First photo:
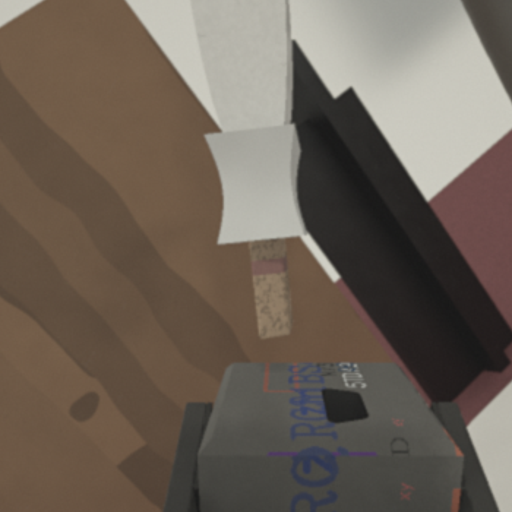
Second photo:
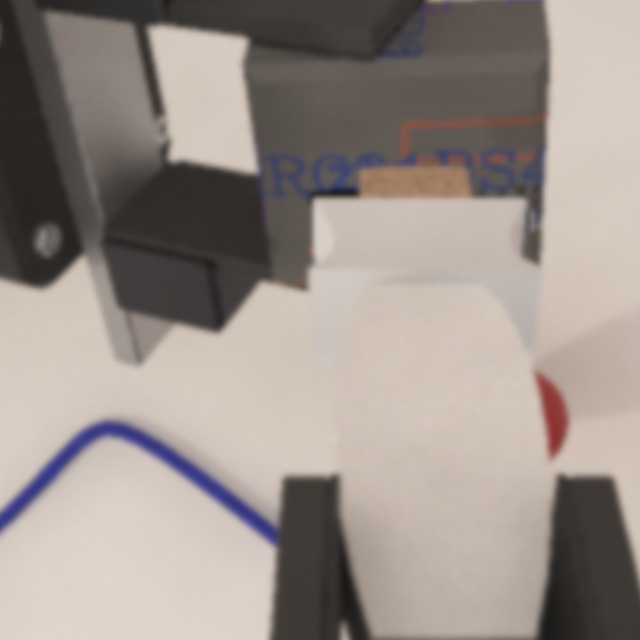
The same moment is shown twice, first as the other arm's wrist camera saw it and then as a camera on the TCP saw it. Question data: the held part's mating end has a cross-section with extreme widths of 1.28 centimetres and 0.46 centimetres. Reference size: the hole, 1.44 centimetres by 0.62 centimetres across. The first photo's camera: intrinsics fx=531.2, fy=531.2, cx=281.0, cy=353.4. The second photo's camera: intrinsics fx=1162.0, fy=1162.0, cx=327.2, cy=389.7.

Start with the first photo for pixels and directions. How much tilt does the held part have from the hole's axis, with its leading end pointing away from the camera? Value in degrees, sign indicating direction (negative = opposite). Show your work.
If it were straight, the held part would be seen about 76° from end-on
It's seen about 80° from end-on
Its back end leans 80 - 76 = 4° away from the camera, so its leading end points towards the camera
Answer: -4
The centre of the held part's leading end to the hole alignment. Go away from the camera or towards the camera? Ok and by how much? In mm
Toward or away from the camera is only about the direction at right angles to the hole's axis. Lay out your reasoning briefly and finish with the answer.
The first photo: leading end at (277, 330), hole at (344, 404)
The second photo: leading end at (413, 183), hole at (363, 208)
Let g be the gap along the axis, d the offset away from the first photo's camera, and s the offset to the right in the first photo
s ≈ -10.6 mm
In the first photo it looks 11.3 mm out along the axis: 0.93 g + 0.36 d + 0.03 s = 11.3
In the second photo it looks 5.6 mm across the axis (right is positive): 1.0 d + 0.09 s = 5.6
Solving: g = 10.0 mm, d = 6.6 mm
Answer: Towards, 6.6 mm
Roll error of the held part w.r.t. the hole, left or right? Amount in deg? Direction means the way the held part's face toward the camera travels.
Left, 4°
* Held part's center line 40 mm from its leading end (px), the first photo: (249, 59)
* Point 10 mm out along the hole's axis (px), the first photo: (346, 341)
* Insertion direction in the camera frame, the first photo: [0.00, 0.96, 0.28]
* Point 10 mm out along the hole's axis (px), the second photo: (358, 254)
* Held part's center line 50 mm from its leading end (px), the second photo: (434, 462)
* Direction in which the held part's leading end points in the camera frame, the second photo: [0.02, -0.61, 0.79]
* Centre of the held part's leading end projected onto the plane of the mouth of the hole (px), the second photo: (415, 139)
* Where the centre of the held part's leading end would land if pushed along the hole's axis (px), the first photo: (277, 388)
